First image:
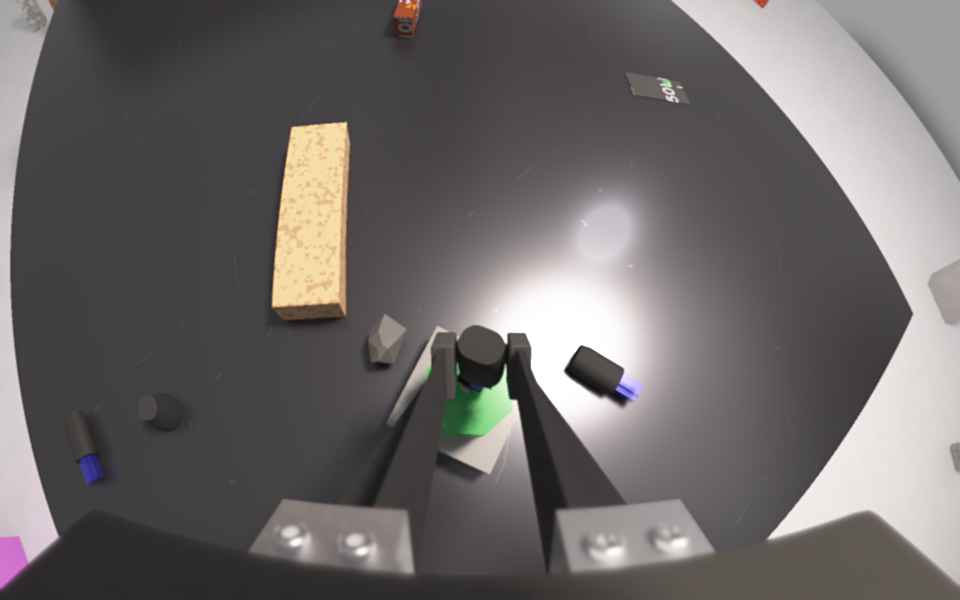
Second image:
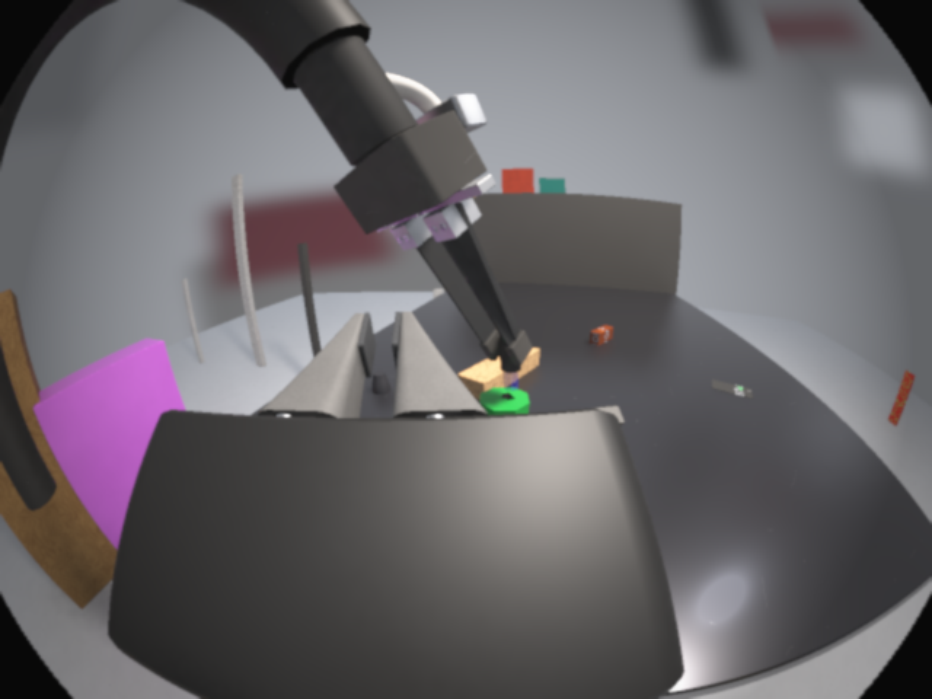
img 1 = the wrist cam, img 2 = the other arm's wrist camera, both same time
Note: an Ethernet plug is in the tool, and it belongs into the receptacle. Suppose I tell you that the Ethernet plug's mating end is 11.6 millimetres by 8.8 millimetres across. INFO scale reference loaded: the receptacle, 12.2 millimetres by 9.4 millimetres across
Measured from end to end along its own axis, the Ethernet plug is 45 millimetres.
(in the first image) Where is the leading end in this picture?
(481,378)

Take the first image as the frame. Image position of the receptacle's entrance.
(471,379)

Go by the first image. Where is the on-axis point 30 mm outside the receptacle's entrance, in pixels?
(480,365)

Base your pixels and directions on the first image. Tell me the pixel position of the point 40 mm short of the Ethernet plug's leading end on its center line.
(481,348)

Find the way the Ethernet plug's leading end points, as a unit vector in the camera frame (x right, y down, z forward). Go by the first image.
[0.00, 0.40, 0.92]

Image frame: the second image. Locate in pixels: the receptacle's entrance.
(508,396)

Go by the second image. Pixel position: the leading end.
(511,388)

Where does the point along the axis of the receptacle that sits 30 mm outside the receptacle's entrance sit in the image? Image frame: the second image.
(509,362)

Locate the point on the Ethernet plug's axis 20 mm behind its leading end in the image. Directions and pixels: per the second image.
(510,364)

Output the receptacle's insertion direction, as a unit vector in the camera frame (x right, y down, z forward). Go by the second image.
[0.03, 0.94, 0.35]

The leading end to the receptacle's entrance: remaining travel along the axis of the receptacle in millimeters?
8.7 mm

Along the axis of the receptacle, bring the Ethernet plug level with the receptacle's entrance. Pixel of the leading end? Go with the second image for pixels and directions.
(511,398)

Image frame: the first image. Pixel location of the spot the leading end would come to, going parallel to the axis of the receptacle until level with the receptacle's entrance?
(478,381)

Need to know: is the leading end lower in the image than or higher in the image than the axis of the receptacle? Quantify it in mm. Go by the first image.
Lower, 0.9 mm

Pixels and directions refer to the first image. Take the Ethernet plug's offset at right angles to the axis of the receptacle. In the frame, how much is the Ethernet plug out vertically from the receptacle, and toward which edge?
0.9 mm, toward the bottom edge

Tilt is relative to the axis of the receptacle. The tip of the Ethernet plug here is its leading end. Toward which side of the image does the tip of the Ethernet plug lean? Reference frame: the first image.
Right

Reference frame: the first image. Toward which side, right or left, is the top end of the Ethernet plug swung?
left

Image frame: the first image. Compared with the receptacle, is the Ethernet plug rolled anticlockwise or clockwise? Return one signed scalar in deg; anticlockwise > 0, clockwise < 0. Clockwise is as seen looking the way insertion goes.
+2.4

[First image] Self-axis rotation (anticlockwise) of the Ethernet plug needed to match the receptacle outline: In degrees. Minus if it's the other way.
-2.4

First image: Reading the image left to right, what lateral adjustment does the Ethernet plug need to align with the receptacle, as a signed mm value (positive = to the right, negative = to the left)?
-3.3 mm

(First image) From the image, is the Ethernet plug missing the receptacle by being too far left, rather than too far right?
No

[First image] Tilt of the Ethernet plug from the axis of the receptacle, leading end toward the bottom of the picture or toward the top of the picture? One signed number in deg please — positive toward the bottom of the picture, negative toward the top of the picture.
+4.0

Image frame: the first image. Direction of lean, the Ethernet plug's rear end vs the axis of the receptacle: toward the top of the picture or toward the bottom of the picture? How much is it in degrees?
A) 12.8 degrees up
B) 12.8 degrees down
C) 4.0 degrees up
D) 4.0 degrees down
C
